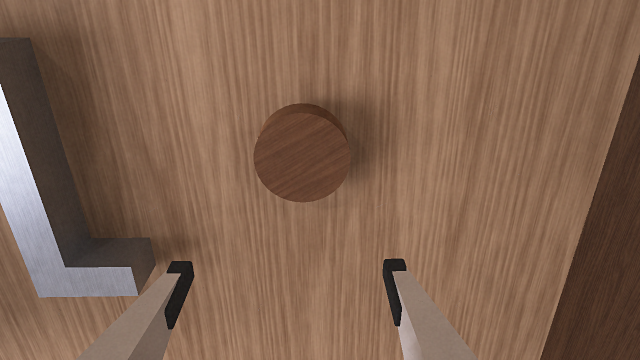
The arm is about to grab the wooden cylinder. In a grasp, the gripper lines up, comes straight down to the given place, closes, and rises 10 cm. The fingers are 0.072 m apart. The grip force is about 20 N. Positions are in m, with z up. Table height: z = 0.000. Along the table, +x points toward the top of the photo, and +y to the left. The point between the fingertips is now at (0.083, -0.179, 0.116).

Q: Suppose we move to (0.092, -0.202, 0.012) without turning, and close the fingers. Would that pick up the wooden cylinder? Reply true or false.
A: false
